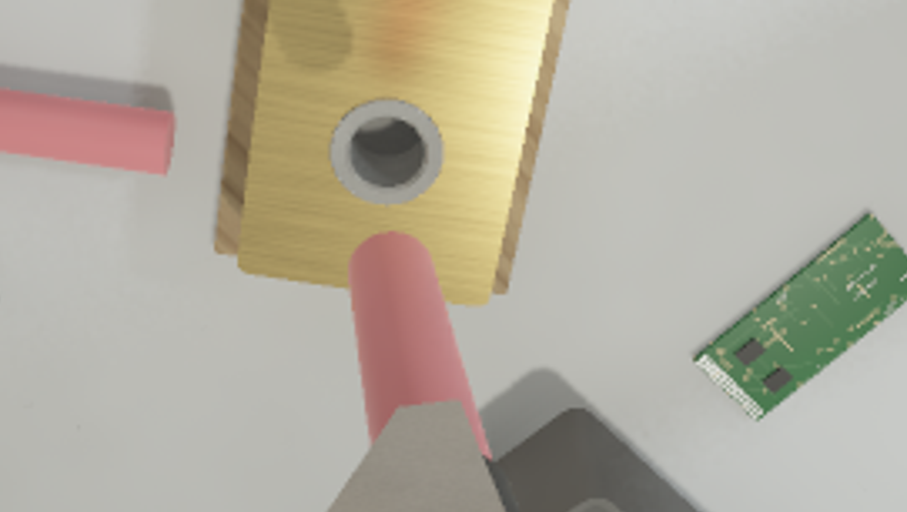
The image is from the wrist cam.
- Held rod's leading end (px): (390, 271)
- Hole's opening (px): (386, 153)
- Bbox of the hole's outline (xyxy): [348, 118, 424, 188]
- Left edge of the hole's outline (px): (348, 152)
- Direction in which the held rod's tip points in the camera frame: [-0.18, -0.25, 0.95]
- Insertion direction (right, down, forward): [-0.08, -0.34, 0.94]
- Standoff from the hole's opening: 63.8 mm
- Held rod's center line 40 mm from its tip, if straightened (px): (388, 388)
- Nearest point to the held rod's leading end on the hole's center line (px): (382, 284)
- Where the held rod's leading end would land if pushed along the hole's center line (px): (393, 143)
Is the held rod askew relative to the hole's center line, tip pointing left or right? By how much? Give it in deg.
Left, 5°
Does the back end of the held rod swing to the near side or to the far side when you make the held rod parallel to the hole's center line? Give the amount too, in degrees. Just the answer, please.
Far side, 5°
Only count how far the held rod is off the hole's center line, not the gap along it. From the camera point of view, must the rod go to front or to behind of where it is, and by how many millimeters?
To behind, 2.7 mm
